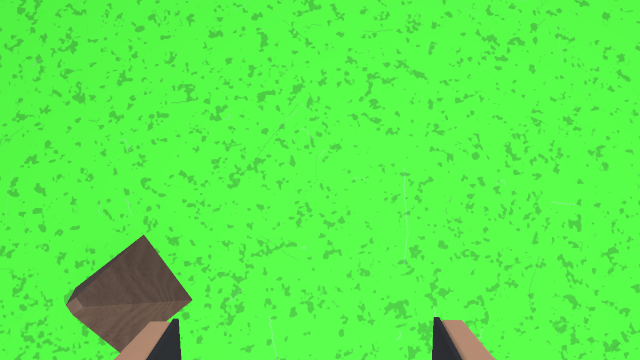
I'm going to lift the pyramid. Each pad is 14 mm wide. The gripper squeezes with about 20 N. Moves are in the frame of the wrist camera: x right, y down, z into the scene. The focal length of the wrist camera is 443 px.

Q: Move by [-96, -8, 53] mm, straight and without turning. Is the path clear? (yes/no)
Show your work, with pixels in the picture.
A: Path of the gripper's tip: [306, 343] to [50, 268]
Height above the table: 51 mm to 1 mm
After 30 mm, a finger hits the pyramid at [81, 306].
Answer: no

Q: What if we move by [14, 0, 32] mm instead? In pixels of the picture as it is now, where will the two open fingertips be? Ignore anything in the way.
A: [256, 307] and [451, 306]

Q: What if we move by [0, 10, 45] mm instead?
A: [220, 325] and [400, 324]

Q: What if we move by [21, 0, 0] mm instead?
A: [265, 344] and [516, 342]

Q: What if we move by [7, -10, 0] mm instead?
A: [209, 302] and [460, 301]
